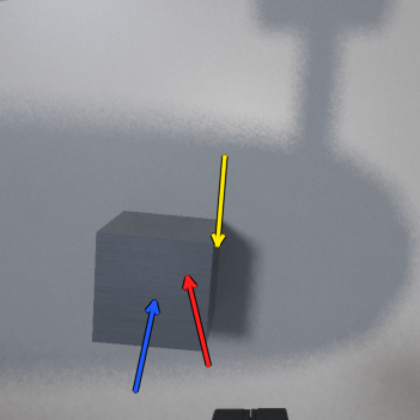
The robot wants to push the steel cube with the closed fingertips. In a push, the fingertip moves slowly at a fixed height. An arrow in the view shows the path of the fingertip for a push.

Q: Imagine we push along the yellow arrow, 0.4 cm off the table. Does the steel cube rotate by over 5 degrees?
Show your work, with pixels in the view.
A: The push goes from [224, 156] to [217, 245].
In the view, it goes mostly down.
The center of mass is at [161, 276]. Projected to the push's height, it's at [169, 264].
The push's line passes right of the center of mass.
Pushing down, right of the center of mass, turns it clockwise.
Answer: Yes.
